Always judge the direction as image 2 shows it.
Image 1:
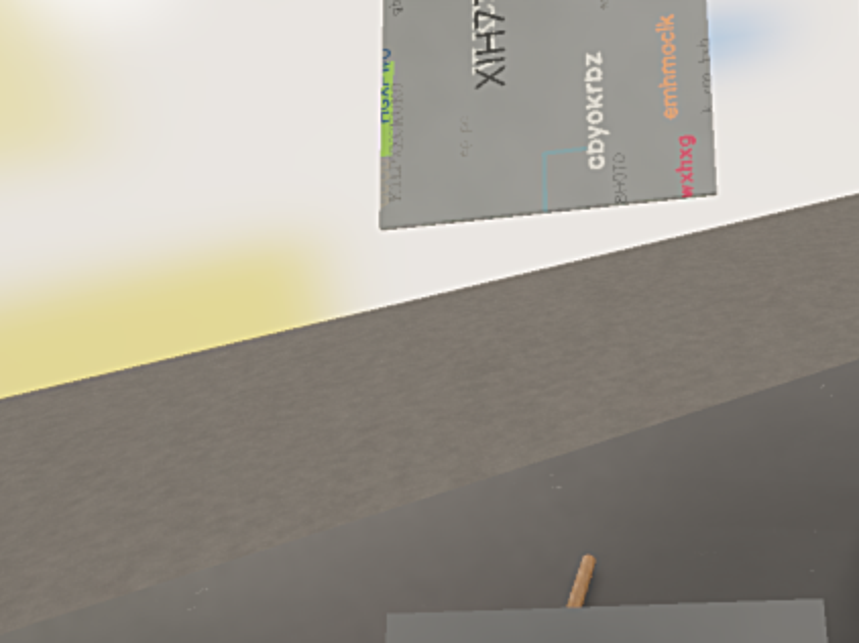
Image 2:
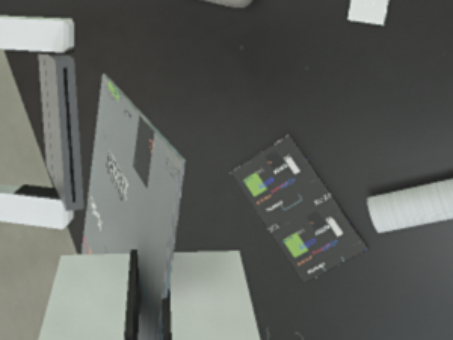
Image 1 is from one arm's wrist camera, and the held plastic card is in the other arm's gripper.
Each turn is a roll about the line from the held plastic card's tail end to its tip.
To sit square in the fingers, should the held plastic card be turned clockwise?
No
